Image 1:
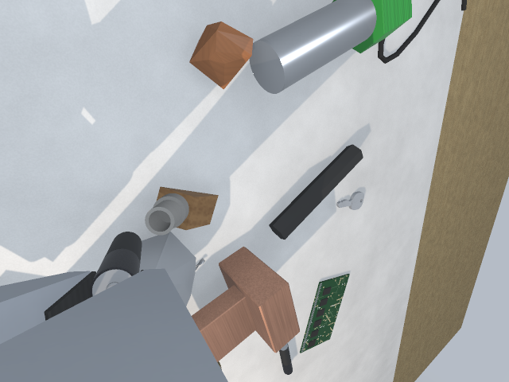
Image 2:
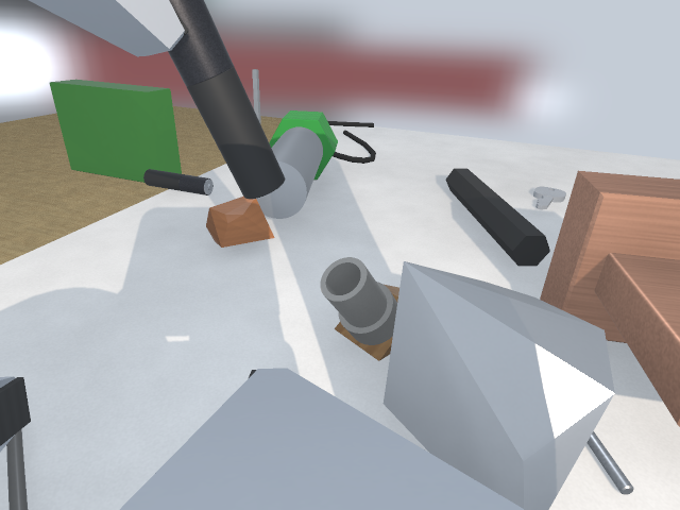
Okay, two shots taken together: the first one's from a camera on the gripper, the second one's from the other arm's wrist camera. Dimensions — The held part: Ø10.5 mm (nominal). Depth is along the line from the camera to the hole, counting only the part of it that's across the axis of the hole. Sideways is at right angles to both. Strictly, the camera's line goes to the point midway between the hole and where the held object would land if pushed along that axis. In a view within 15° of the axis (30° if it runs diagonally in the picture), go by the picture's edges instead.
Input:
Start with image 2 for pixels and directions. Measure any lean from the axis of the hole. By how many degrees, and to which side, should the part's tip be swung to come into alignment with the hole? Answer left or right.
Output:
12 degrees, right
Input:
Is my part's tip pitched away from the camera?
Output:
No.
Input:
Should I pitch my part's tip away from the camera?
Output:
Yes.
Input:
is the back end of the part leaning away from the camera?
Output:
yes
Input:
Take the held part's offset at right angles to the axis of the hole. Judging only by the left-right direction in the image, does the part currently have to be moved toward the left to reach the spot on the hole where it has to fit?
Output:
No
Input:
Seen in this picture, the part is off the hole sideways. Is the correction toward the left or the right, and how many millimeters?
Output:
Toward the right, 1 mm
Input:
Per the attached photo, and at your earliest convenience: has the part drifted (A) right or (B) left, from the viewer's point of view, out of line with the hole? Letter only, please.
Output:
B
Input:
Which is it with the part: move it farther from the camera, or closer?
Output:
Move it closer to the camera, 2 mm.
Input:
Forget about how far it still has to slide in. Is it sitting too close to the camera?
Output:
No
